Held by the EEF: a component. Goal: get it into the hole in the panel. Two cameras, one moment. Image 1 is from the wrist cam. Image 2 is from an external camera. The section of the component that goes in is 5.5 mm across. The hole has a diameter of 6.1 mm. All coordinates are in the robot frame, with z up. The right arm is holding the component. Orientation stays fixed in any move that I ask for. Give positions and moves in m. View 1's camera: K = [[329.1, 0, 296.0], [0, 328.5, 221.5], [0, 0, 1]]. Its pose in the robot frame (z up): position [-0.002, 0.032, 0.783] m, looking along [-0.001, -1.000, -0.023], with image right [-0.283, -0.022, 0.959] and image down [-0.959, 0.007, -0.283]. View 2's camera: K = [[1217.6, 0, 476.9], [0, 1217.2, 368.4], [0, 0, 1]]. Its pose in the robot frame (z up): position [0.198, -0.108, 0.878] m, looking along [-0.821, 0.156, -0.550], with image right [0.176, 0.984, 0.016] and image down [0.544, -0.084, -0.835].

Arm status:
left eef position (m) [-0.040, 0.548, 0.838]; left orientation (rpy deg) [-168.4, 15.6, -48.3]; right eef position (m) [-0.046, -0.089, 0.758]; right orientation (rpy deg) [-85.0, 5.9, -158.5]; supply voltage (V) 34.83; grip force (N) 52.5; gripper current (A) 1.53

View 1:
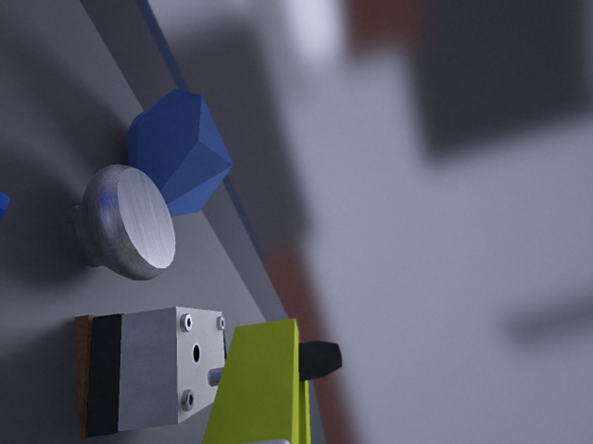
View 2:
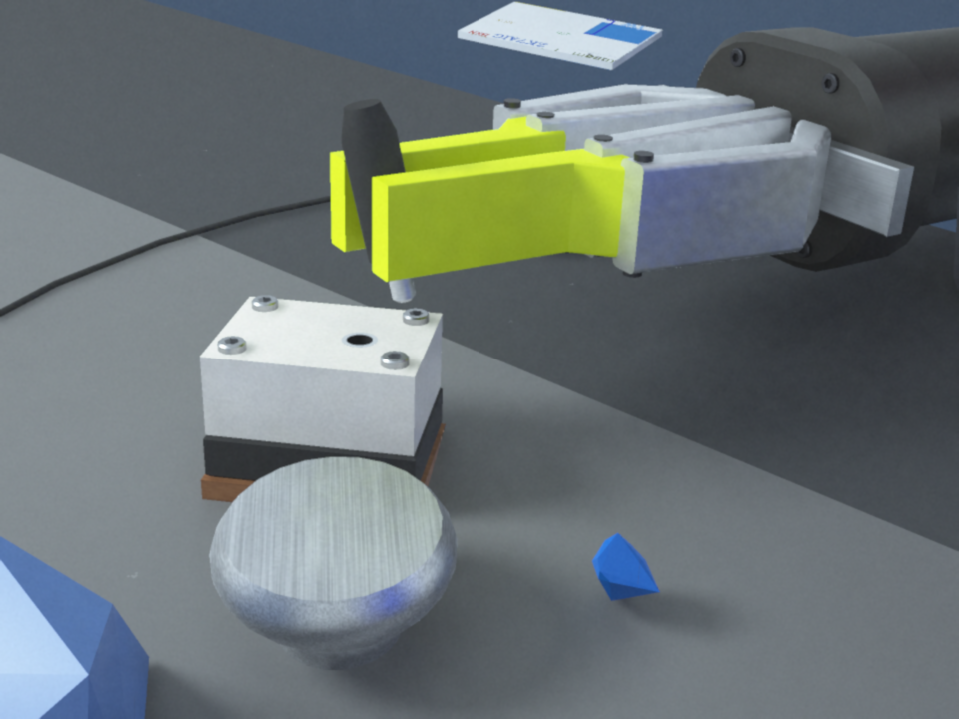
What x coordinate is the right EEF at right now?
-0.046
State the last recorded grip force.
52.5 N
